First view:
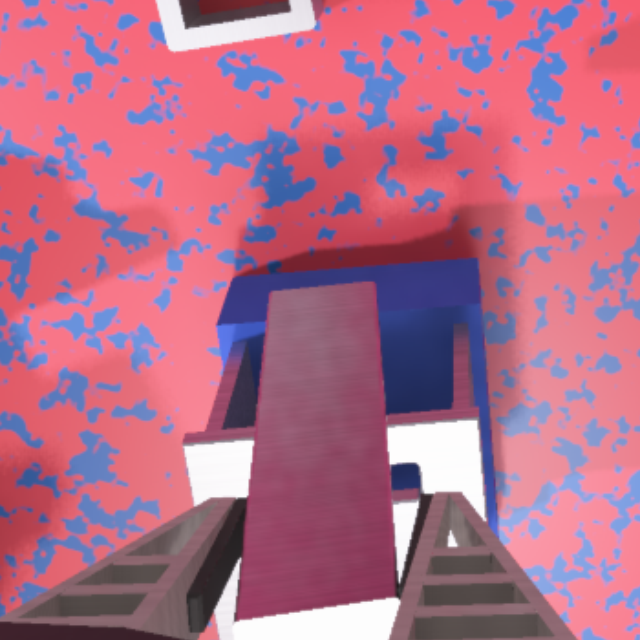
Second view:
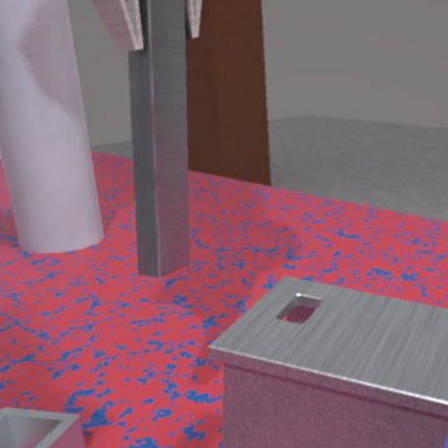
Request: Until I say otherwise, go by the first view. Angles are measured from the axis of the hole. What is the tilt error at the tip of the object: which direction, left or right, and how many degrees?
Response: Left, 5°
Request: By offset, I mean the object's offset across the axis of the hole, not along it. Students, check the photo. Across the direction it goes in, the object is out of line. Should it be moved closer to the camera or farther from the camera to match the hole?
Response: Farther
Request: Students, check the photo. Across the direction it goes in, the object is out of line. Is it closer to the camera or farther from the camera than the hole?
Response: Closer
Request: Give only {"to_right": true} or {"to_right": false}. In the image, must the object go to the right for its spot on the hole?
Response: {"to_right": true}
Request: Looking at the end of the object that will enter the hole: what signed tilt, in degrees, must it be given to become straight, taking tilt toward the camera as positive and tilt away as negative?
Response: 5°
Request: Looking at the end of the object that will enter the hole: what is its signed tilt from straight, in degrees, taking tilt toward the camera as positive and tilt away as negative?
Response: -5°
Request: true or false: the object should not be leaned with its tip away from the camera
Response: true
